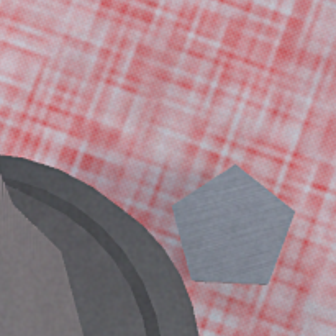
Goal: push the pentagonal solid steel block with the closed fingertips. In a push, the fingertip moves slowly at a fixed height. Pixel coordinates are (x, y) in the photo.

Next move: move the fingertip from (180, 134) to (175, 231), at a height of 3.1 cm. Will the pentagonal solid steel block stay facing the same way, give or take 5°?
No.
